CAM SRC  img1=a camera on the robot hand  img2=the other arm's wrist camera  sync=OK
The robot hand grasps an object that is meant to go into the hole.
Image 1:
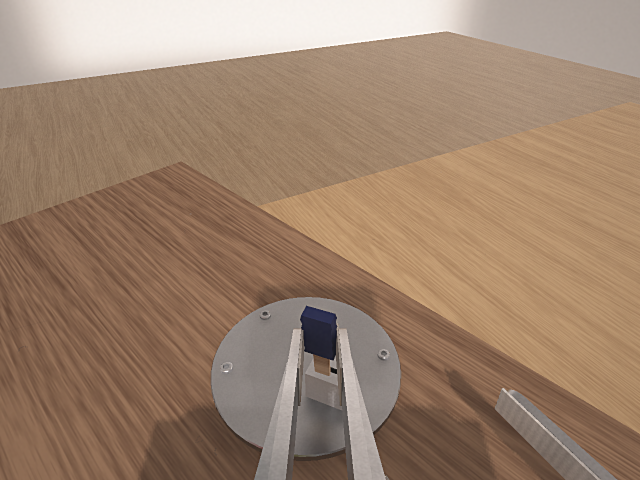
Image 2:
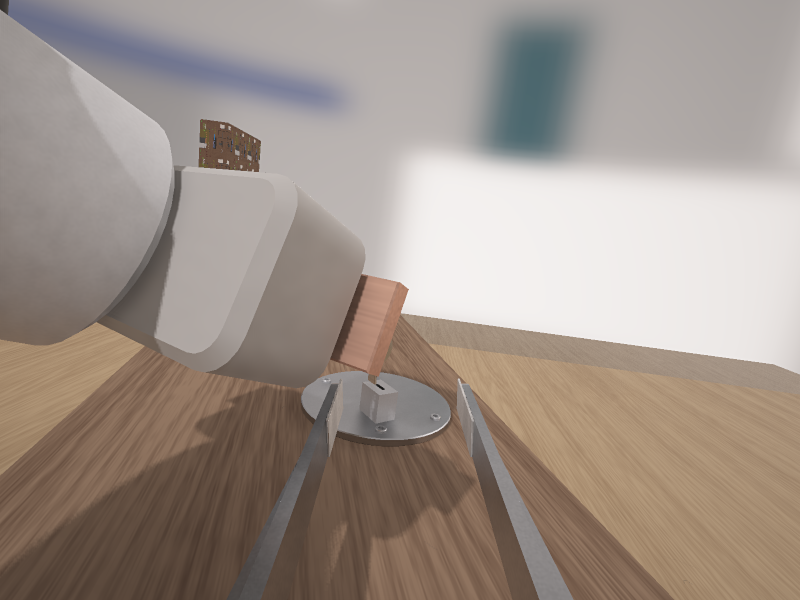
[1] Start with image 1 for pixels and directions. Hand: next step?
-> Swing the object's top 3 degrees to the right and 4 degrees away from the viewer, pivoting on its tip. Move the object 3.1 mm to the right and 4.0 mm away from the viewer. Then slide it straight in.

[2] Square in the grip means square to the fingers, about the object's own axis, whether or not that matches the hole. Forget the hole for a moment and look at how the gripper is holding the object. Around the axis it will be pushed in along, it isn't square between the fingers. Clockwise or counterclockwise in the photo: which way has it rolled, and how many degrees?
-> clockwise, 22 degrees

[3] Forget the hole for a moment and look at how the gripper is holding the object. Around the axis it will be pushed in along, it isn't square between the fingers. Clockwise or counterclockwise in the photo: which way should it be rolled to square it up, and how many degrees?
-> counterclockwise, 22 degrees

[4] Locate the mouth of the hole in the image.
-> (329,369)

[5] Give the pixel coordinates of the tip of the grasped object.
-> (322,372)

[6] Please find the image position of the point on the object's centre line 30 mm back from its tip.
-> (319,327)

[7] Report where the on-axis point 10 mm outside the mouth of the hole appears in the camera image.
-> (330,354)

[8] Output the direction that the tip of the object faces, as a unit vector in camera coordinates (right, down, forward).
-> [0.05, 0.76, 0.65]

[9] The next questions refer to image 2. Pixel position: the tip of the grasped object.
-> (372,382)

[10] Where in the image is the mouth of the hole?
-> (380,386)

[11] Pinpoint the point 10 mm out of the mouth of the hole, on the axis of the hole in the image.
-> (382,370)

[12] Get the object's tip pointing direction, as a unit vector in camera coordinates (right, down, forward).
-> [-0.05, 0.97, 0.23]

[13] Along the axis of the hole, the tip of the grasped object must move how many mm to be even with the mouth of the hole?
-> 3.0 mm

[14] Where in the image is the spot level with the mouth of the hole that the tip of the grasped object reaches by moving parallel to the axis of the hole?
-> (371,387)

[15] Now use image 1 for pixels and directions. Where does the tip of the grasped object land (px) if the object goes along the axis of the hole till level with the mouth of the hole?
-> (322,377)
